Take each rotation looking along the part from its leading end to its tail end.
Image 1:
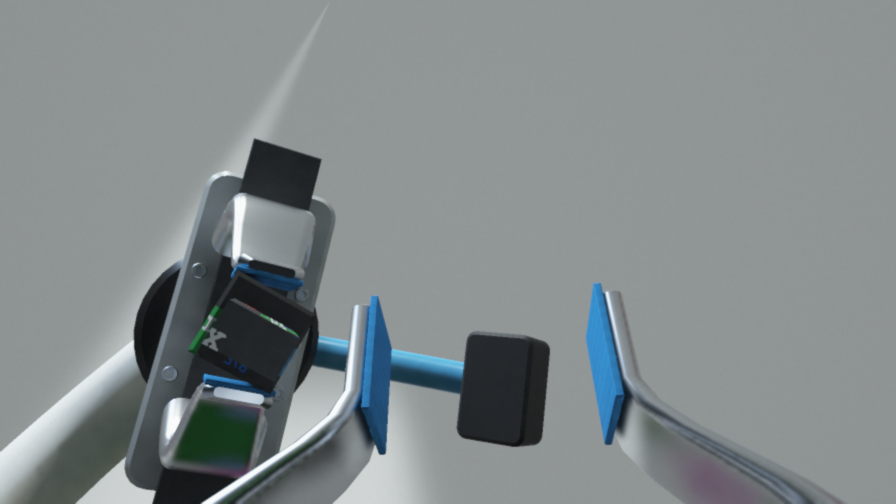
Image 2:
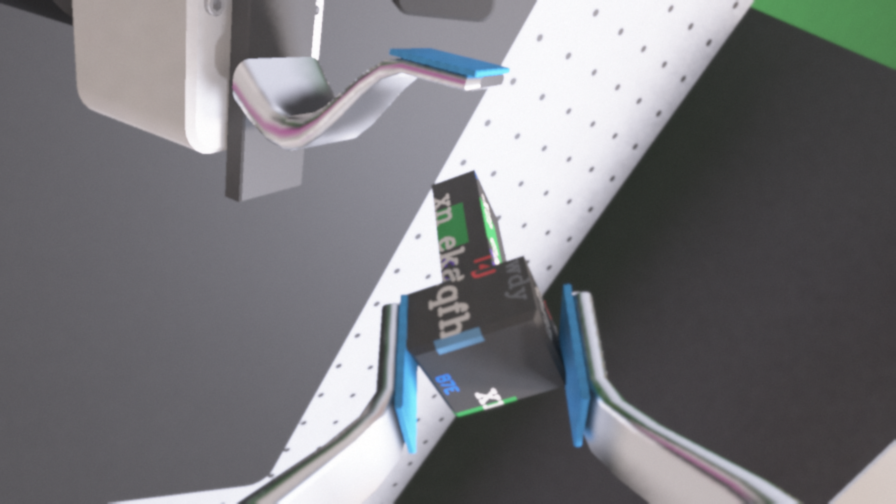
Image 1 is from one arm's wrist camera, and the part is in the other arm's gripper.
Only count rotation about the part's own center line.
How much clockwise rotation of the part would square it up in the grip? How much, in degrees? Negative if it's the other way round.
-17
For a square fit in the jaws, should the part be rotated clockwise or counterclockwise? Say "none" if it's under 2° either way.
counterclockwise
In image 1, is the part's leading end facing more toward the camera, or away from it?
toward
